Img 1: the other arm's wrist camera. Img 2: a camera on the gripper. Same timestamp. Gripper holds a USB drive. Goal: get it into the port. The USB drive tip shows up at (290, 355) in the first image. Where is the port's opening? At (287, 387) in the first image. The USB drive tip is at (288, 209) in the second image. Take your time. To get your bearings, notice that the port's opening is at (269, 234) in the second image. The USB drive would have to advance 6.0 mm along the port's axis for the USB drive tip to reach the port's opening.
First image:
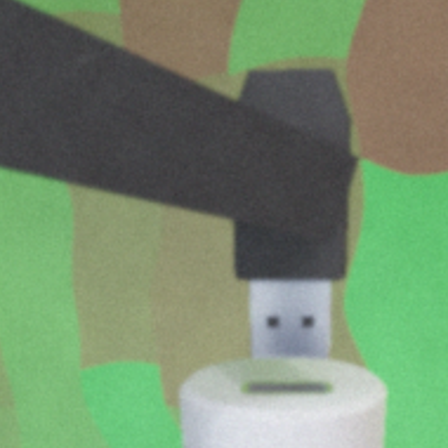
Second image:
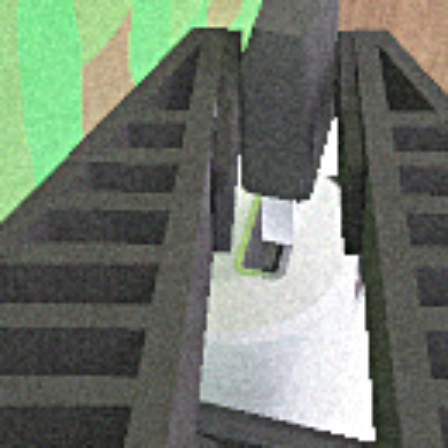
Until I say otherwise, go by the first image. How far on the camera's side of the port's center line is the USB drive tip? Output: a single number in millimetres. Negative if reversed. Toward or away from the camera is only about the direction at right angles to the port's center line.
3

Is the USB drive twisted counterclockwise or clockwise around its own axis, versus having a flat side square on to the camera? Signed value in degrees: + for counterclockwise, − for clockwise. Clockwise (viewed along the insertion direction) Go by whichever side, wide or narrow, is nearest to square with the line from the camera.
-0.6

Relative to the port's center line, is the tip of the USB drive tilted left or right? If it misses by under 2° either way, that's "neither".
neither

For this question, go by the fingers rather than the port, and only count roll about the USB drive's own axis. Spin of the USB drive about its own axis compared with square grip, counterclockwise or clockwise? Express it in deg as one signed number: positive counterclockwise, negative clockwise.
-13.0

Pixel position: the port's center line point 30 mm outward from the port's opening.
(287, 189)

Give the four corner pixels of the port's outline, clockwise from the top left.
(248, 383), (325, 383), (327, 392), (247, 392)

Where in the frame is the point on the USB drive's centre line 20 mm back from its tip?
(290, 220)

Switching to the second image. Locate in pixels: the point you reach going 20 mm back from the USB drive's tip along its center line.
(289, 111)

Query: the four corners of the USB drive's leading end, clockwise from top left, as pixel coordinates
(282, 173), (313, 179), (293, 246), (261, 240)

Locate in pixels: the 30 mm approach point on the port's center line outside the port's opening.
(268, 89)

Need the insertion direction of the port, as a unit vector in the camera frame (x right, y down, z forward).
[-0.02, 0.73, 0.69]

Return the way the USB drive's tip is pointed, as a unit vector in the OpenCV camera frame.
[-0.02, 0.73, 0.69]

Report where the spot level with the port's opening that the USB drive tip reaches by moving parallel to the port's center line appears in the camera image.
(287, 235)

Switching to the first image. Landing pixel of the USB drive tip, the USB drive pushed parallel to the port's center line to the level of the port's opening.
(290, 392)
